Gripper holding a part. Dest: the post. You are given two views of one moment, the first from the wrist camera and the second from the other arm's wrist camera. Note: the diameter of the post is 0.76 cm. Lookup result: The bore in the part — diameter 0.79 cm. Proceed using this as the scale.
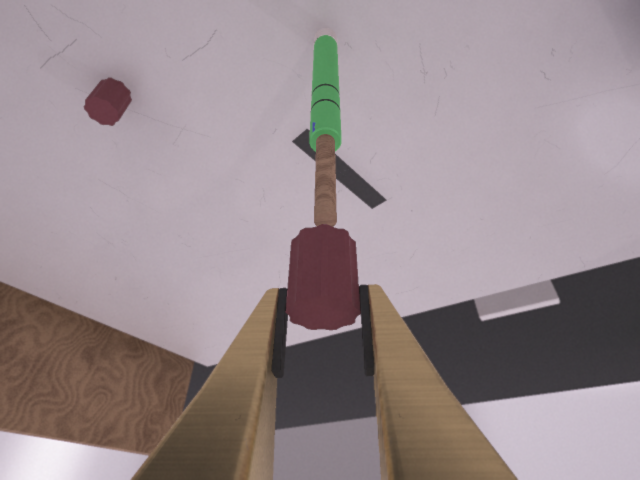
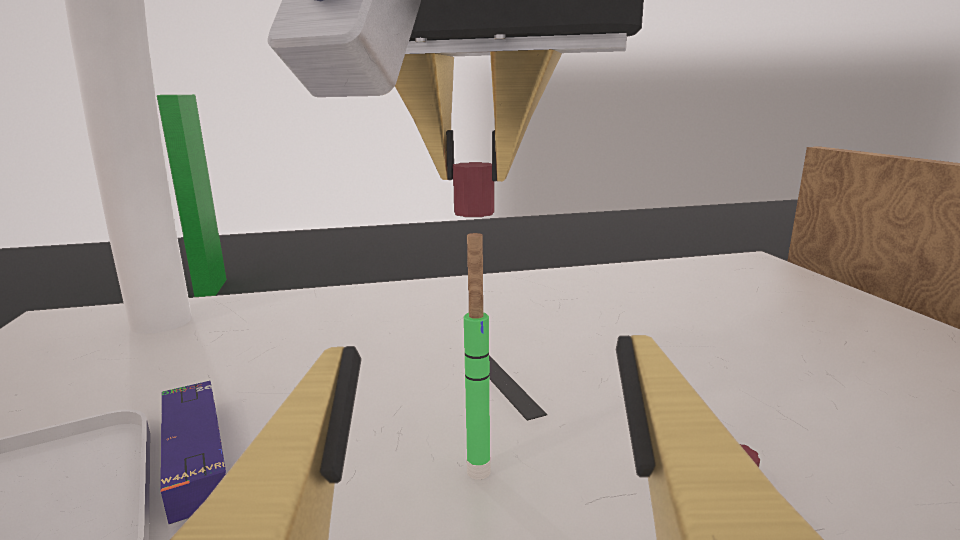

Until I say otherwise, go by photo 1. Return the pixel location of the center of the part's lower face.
[323, 245]
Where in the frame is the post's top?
[325, 221]
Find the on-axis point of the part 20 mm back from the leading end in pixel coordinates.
[323, 303]
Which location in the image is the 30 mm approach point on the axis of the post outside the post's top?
[325, 302]
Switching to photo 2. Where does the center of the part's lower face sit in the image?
[474, 213]
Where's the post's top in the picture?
[474, 235]
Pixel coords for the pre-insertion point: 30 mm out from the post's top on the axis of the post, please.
[473, 173]
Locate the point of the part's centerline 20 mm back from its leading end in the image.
[473, 171]
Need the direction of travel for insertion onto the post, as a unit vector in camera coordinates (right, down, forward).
[0.01, 0.95, 0.31]
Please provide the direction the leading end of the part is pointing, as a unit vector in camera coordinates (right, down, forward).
[0.01, 0.95, 0.31]
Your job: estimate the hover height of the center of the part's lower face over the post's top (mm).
11.3 mm
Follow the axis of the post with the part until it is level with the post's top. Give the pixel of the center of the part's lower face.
[474, 236]
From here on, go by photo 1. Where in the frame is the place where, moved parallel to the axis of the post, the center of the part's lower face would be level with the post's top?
[323, 217]
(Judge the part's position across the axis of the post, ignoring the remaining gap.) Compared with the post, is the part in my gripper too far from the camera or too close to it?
It's too close to the camera.
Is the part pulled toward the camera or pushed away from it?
pulled
